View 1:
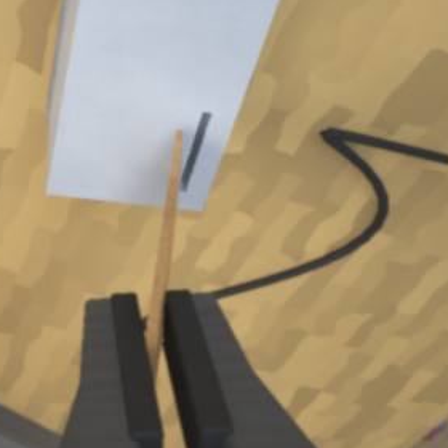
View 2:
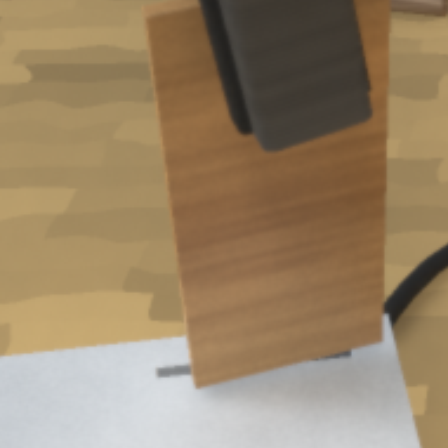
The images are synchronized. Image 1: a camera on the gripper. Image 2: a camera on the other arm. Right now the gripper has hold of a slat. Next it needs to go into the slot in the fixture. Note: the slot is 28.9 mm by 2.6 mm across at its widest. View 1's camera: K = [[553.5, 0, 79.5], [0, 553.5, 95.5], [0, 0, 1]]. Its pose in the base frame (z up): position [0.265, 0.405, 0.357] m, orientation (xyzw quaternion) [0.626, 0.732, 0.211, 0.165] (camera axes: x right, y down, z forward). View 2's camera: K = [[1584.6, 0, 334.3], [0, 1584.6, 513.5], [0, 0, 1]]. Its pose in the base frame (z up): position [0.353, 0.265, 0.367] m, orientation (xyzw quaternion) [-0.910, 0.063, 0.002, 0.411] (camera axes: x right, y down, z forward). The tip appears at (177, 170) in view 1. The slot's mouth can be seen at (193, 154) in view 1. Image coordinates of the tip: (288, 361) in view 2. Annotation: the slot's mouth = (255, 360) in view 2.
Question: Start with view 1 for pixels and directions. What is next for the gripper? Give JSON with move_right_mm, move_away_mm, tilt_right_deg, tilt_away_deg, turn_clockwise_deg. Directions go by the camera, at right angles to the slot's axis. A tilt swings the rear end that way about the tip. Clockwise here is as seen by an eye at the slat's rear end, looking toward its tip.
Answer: {"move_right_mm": 5.9, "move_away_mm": -2.2, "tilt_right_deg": 13, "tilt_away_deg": 6, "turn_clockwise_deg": 11}
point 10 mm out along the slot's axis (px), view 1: (201, 176)
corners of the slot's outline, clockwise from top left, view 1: (203, 112), (212, 113), (185, 192), (176, 191)
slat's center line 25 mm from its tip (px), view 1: (169, 229)
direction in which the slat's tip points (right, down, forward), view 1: [0.23, -0.48, 0.85]
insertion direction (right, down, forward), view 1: [-0.02, -0.52, 0.86]
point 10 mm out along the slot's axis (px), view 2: (248, 304)
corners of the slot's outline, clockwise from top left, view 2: (157, 366), (350, 345), (352, 355), (157, 377)
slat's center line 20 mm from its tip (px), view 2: (282, 266)
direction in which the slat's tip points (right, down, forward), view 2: [0.01, 0.56, 0.83]
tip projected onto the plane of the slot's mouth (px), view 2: (289, 374)
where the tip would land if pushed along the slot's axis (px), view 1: (175, 165)
